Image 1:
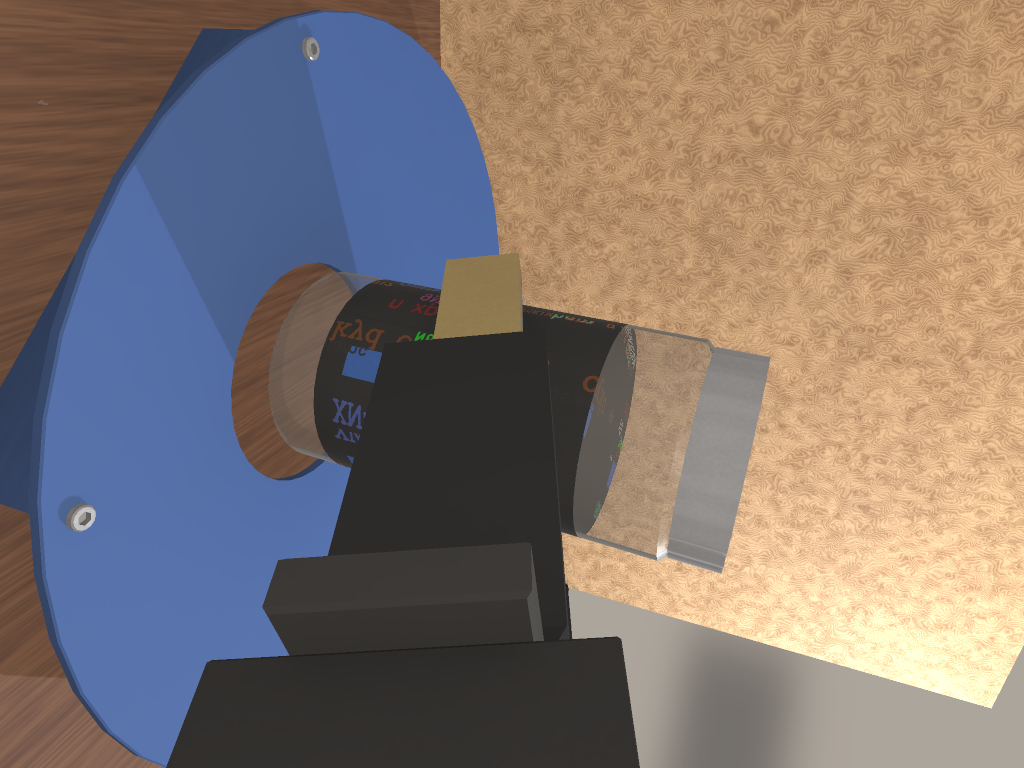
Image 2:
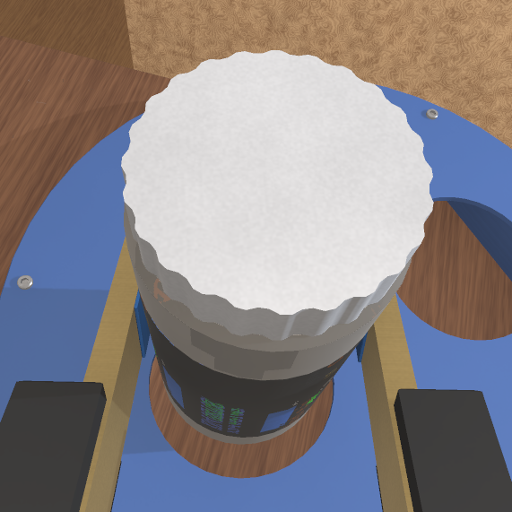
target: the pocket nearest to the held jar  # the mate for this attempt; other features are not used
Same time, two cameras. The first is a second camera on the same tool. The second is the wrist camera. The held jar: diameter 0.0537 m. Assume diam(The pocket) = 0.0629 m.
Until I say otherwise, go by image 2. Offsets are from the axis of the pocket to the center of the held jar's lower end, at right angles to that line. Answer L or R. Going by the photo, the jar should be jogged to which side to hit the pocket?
R
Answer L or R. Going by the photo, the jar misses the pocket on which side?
L
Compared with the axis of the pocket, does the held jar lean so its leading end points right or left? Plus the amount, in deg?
0 degrees
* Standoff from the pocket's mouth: 3.1 mm
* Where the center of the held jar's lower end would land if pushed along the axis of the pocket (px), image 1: x=319, y=361
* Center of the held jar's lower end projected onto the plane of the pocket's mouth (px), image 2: x=241, y=365
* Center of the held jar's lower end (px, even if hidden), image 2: x=242, y=362
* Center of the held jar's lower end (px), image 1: x=328, y=363
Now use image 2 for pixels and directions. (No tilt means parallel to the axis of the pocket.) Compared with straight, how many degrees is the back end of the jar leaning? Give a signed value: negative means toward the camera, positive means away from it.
-3°
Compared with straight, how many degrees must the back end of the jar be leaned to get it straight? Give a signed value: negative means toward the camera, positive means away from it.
+3°
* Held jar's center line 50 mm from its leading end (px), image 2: x=252, y=310
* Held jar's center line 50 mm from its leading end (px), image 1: x=484, y=401
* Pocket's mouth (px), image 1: x=310, y=372
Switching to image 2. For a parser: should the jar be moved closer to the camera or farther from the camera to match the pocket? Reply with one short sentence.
It should be moved closer to the camera.
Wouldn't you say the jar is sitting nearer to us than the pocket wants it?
No
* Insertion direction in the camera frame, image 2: [-0.09, 0.48, 0.87]
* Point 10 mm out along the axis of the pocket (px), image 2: x=244, y=371
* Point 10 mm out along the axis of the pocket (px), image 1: x=340, y=379
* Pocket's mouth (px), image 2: x=242, y=380
